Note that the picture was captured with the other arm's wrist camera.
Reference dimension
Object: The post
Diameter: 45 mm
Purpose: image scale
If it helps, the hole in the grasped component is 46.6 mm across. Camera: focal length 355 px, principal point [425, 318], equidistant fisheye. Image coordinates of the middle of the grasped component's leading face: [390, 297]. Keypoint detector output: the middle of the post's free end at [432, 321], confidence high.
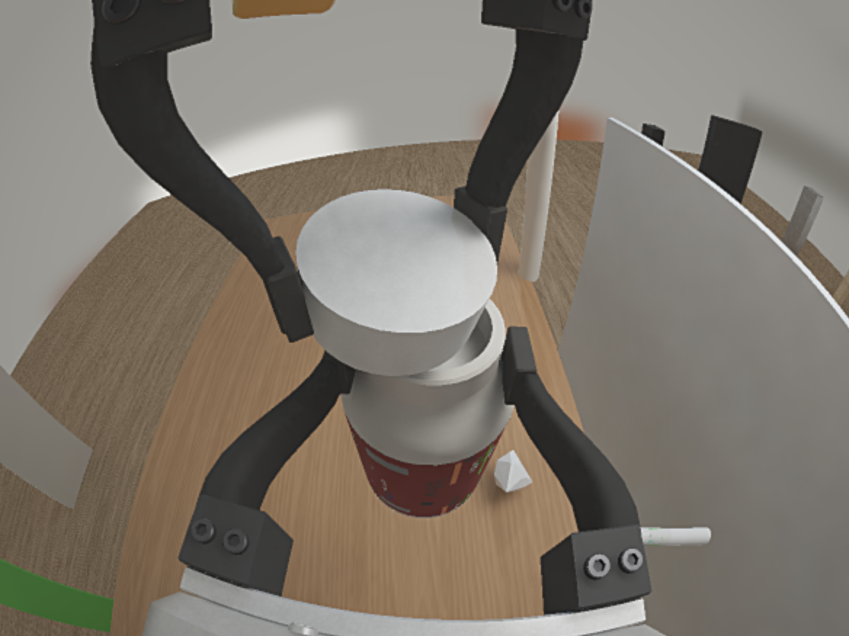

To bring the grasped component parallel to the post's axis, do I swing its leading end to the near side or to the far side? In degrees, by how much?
near side, 8.7°

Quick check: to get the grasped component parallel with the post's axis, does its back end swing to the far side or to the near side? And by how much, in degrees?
far side, 8.7°

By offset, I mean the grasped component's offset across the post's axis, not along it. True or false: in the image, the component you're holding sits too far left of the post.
True

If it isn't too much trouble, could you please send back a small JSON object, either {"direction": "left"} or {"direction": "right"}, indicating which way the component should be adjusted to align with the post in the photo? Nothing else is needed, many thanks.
{"direction": "right"}

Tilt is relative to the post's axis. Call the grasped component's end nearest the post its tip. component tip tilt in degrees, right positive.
-9.0

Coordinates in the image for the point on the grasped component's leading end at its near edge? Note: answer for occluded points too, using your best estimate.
[384, 375]

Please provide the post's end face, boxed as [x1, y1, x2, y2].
[360, 276, 502, 380]

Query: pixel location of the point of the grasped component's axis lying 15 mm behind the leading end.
[396, 260]

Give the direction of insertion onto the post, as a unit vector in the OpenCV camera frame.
[-0.03, 0.70, 0.71]

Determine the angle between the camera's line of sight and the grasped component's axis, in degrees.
39.4°

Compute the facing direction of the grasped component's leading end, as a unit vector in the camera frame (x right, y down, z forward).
[-0.19, 0.58, 0.79]

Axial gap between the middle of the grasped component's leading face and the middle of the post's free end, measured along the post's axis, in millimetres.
9 mm

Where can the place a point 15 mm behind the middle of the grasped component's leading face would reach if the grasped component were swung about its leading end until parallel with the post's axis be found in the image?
[387, 254]

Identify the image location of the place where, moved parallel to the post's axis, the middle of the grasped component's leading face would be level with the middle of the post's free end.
[391, 319]
